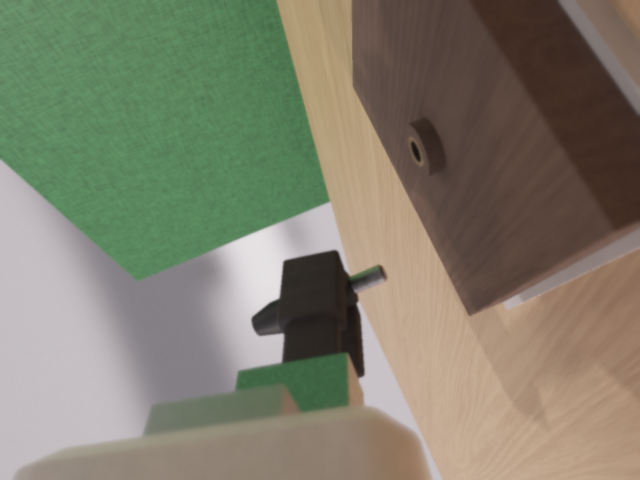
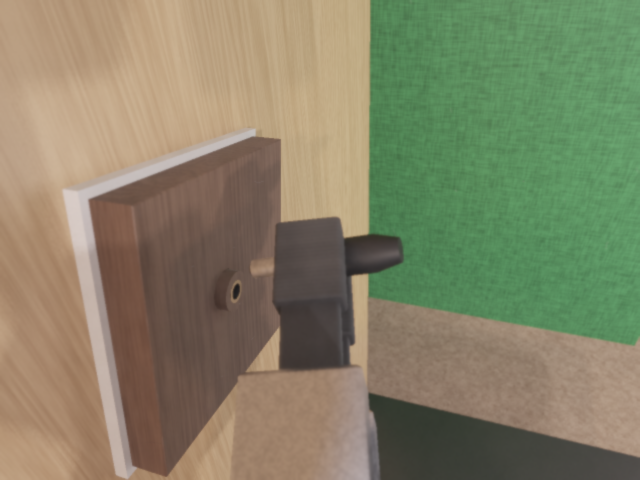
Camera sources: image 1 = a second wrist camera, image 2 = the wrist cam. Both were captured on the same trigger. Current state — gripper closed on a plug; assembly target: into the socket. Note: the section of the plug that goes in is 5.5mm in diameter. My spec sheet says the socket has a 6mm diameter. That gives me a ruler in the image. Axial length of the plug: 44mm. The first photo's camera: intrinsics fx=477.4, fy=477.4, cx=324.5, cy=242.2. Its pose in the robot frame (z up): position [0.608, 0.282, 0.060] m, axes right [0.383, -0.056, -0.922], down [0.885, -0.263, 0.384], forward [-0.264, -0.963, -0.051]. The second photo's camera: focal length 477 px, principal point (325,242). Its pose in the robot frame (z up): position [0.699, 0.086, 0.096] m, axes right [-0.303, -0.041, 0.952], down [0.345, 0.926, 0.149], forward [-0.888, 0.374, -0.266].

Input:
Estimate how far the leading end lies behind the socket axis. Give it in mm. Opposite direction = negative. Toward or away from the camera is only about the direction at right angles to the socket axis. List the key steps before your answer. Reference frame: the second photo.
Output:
The second photo: leading end at (252,269), socket at (236,291)
The first photo: leading end at (384,271), socket at (415,151)
Let g be the gap along the axis, d the offset away from the second photo's camera, and s the offset downward in the second photo
s ≈ -7.9 mm
In the second photo it looks 3.1 mm out along the axis: 0.91 g + 0.42 d + 0.01 s = 3.1
In the first photo it looks 28.7 mm across the axis (down is positive): -0.99 d + 0.14 s = 28.7
Solving: g = 17.4 mm, d = -30.1 mm
Final answer: -30.1

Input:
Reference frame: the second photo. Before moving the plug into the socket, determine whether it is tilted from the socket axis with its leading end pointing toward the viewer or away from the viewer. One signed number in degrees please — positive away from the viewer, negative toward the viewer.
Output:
+6

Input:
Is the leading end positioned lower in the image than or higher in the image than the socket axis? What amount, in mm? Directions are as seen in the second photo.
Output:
Higher, 7.9 mm

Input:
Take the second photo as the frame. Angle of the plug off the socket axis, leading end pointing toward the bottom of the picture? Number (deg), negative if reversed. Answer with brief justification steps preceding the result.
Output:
Leading end at (252,269)
30 mm back along its center line: (351,256)
If it were straight, that would be at (352,287)
The difference has a component of 29.6 px toward the top of the picture
At about 3.69 px/mm, that's 29.6 / 3.69 = 8.0 mm
Its back end leans asin(8.0 / 30) = 15° that way, so its leading end points toward the bottom of the picture
Final answer: +15
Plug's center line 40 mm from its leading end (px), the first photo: (266,321)
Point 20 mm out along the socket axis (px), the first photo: (345,180)
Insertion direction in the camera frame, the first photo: [0.92, -0.38, 0.05]
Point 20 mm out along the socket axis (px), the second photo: (288,301)
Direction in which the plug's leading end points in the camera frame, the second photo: [-0.94, 0.13, 0.32]
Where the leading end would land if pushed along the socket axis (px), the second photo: (199,259)
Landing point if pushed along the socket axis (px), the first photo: (439,248)

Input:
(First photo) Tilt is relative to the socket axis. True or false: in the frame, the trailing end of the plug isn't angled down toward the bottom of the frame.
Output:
False
